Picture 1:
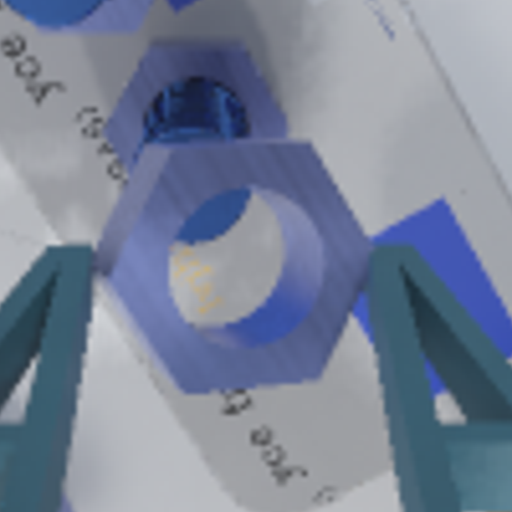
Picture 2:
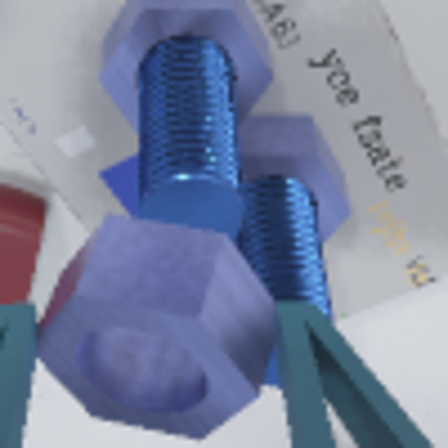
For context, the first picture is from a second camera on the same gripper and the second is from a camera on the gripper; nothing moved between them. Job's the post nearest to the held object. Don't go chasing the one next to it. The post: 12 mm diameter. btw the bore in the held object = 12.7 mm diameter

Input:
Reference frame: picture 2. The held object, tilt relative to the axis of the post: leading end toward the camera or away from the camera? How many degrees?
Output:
8.8 degrees toward

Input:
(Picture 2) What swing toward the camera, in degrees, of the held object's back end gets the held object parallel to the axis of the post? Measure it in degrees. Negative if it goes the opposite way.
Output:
8.8

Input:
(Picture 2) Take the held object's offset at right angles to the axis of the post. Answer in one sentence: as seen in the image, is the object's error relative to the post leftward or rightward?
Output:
Its error is leftward.

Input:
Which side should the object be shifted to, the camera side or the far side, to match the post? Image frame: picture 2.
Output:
The far side, 2 mm.

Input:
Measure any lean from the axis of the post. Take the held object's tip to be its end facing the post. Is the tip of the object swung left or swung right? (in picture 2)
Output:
It's swung right.

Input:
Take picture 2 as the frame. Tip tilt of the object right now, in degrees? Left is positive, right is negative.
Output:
-15.9°
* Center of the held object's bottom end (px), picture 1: (213,253)
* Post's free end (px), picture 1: (189,188)
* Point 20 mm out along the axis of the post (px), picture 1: (183,245)
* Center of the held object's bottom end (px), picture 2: (170,289)
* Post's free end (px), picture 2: (191,219)
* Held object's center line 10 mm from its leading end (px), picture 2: (141,370)
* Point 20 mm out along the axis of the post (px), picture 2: (196,348)
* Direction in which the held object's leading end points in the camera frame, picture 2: [0.27, -0.76, 0.58]
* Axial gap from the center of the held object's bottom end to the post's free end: 14 mm
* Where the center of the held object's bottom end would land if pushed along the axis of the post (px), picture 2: (169,201)
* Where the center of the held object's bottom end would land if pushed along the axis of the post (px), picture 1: (215,211)

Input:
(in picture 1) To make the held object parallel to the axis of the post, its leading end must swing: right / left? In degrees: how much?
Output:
15.5 degrees right
